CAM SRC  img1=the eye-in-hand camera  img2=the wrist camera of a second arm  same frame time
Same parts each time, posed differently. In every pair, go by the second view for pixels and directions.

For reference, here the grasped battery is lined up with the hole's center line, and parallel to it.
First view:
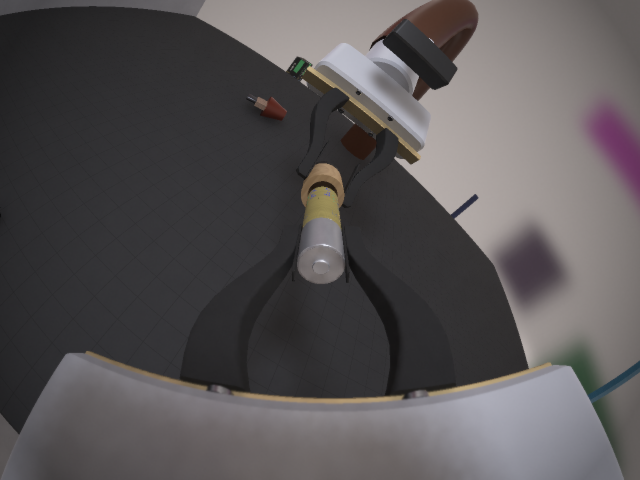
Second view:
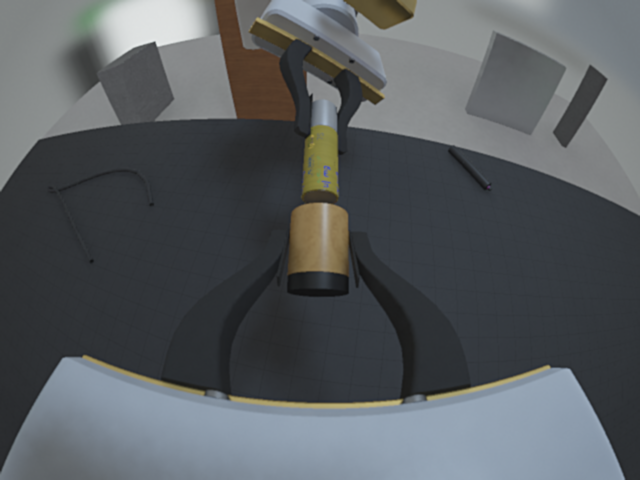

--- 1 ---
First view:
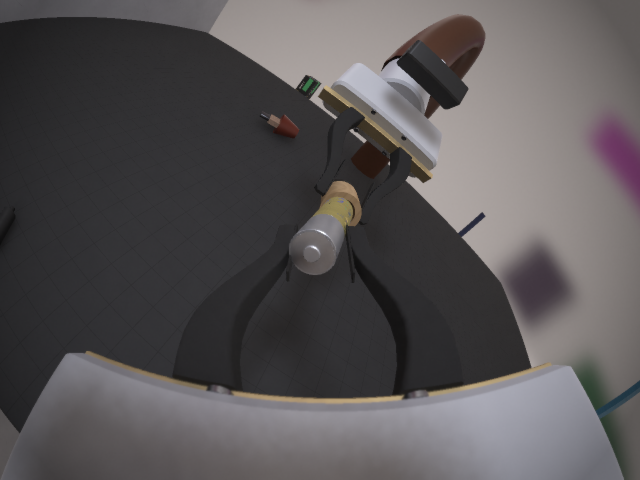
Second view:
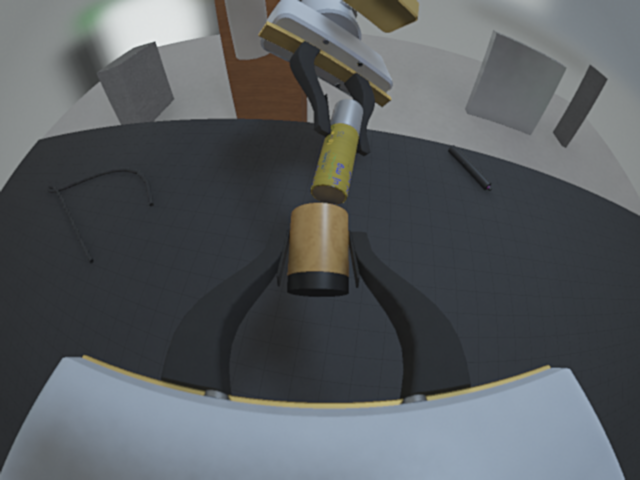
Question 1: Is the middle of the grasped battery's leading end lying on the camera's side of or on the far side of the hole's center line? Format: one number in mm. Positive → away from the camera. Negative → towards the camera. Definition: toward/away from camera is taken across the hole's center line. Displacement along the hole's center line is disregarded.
-2.1
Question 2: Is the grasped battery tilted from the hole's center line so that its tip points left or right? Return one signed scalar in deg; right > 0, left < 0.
-11
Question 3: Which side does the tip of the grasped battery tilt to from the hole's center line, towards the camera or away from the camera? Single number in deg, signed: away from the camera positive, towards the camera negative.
-1
